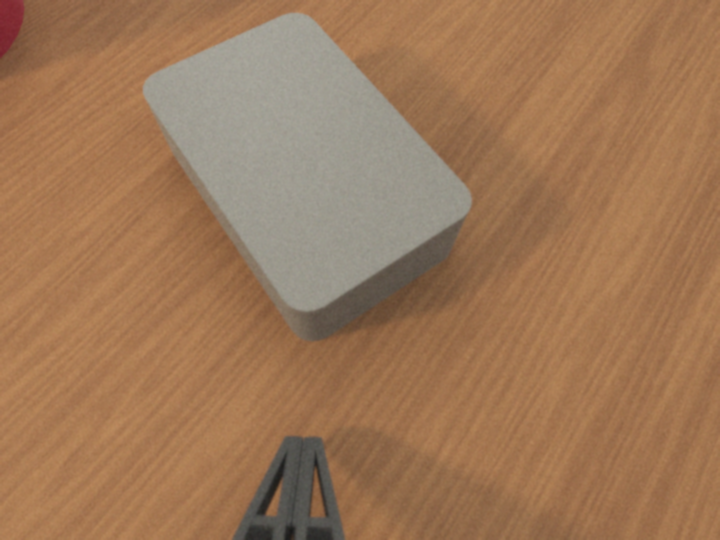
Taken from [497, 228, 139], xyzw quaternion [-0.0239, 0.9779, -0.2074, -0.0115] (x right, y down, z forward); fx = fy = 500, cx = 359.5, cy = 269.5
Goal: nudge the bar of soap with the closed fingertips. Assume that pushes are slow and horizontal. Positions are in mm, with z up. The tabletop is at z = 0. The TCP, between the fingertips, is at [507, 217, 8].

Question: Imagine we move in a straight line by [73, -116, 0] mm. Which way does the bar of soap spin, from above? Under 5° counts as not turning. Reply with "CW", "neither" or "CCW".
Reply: neither
